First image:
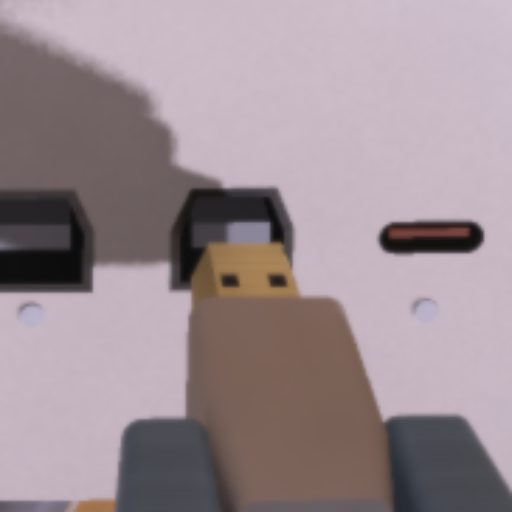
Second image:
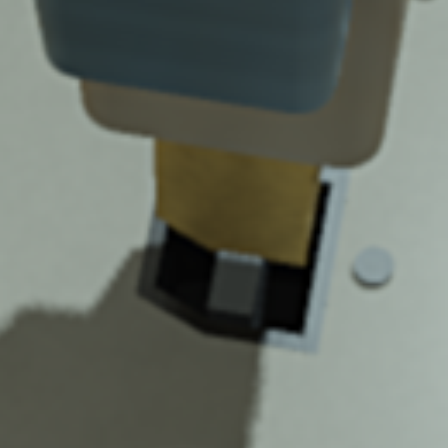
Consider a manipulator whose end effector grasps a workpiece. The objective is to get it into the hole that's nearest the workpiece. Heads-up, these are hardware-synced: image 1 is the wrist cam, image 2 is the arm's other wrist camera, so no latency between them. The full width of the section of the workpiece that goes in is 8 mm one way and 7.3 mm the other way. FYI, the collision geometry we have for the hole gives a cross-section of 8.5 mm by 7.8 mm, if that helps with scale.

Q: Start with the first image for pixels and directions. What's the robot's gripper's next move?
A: It's lined up and straight, so guide it straight in.
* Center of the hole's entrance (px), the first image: (232, 239)
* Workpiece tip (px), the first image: (242, 283)
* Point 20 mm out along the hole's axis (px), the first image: (266, 381)
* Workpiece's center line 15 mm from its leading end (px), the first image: (269, 397)
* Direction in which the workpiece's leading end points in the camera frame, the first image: [-0.03, -0.31, 0.95]
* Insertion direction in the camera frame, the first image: [-0.03, -0.31, 0.95]
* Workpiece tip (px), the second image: (242, 178)
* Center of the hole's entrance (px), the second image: (241, 246)
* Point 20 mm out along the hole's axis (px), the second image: (250, 29)
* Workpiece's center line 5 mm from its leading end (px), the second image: (244, 125)
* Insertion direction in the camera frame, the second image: [0.00, 0.25, 0.97]
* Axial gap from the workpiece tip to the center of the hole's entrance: 7.1 mm
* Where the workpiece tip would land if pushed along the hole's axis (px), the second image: (239, 247)
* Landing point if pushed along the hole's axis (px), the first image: (231, 238)
